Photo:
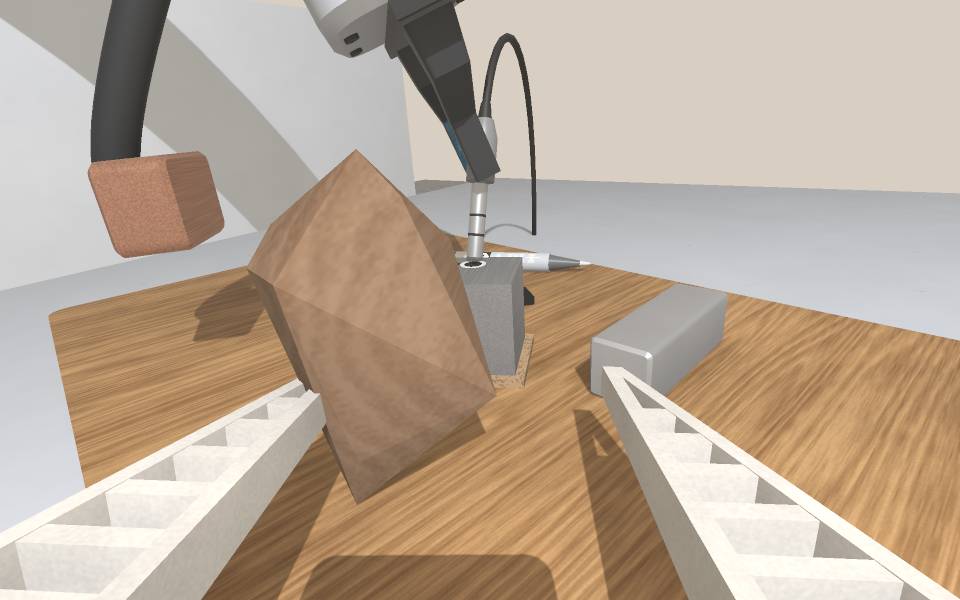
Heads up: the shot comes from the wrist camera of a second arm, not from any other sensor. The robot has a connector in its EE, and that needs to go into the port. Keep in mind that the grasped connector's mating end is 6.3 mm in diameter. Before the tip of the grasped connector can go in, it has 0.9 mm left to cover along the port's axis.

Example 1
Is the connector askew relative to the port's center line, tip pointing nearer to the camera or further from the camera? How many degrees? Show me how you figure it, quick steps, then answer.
If it were straight, the connector would be seen about 74° from end-on
It's seen about 91° from end-on
Its upper end leans 91 - 74 = 17° further from the camera, so its tip points nearer to the camera
Answer: Nearer, 17°
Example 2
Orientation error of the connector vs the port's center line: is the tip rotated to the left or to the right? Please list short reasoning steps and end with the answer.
Tip at (474, 259)
50 mm back along its center line: (484, 128)
If it were straight, that would be at (464, 123)
The difference has a component of 19.4 px to the right
At about 2.72 px/mm, that's 19.4 / 2.72 = 7.1 mm
Its upper end leans asin(7.1 / 50) = 8° that way, so its tip points to the left
Answer: Left
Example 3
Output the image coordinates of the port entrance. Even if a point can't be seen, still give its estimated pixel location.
(473, 264)
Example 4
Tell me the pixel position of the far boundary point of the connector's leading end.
(474, 259)
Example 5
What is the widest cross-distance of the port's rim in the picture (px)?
18 px
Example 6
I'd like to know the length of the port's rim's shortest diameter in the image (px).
5 px
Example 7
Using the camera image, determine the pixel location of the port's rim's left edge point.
(464, 264)
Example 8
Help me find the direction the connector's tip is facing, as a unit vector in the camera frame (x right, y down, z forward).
[-0.07, 1.00, 0.06]
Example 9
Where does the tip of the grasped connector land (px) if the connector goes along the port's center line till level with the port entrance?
(474, 261)
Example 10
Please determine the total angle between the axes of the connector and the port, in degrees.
19°
